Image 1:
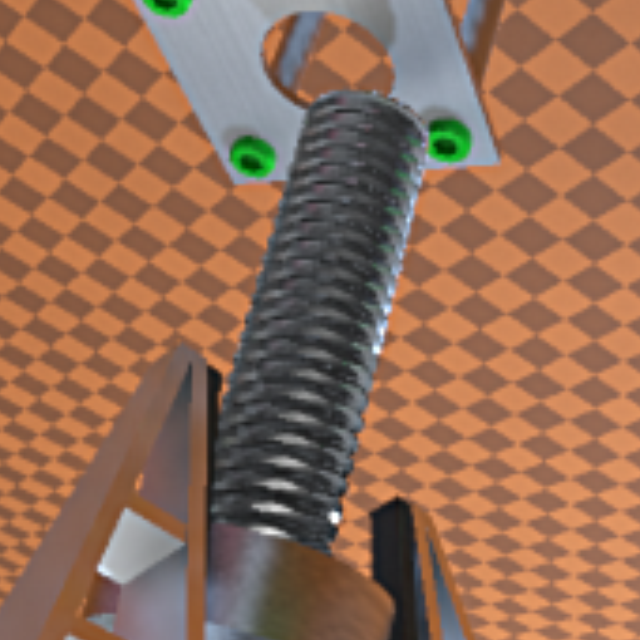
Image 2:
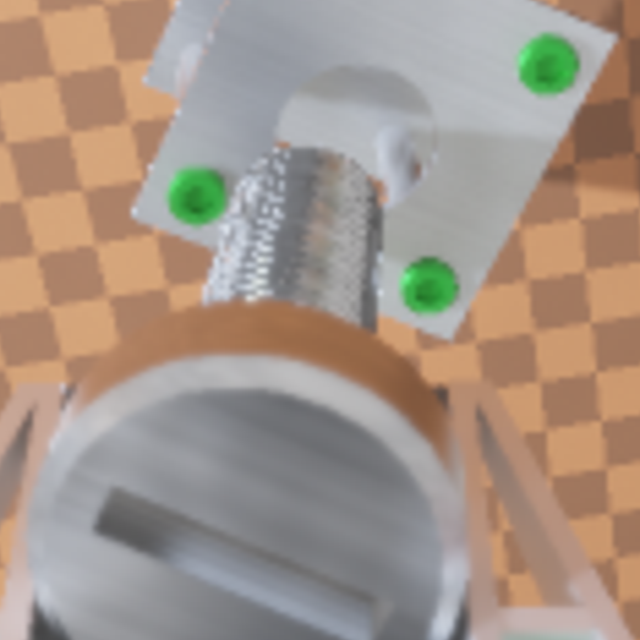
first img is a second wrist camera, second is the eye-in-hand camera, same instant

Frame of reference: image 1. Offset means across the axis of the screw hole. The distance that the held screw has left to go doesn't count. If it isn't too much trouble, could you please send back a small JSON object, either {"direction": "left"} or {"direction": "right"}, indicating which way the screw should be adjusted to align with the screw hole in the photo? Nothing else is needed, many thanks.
{"direction": "left"}
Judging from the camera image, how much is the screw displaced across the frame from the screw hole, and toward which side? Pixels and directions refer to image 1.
7 mm toward the right
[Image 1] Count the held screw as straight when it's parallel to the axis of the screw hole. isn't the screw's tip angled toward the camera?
yes
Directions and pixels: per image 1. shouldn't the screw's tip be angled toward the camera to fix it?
no
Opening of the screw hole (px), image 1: (327, 66)
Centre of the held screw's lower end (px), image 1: (368, 128)
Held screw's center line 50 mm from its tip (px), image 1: (269, 503)
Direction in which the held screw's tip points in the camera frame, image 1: [0.21, -0.87, 0.45]
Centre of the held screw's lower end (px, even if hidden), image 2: (307, 214)
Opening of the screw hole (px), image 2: (357, 141)
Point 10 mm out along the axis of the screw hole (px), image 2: (364, 178)
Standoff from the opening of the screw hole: 8 mm
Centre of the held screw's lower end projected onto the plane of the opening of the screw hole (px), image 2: (303, 181)
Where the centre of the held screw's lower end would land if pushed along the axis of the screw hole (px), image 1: (383, 81)
